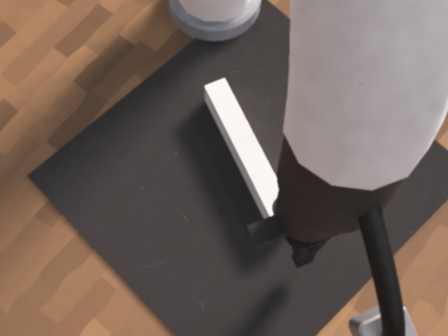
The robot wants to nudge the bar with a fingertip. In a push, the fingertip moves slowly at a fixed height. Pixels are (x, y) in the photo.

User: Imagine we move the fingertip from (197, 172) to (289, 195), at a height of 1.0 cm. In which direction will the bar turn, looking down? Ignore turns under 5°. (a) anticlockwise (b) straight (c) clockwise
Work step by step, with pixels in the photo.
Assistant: In the photo, it goes mostly right.
The center of mass is at (248, 155).
The push's line passes below the center of mass.
Pushing right, below the center of mass, turns it counterclockwise.
Answer: a
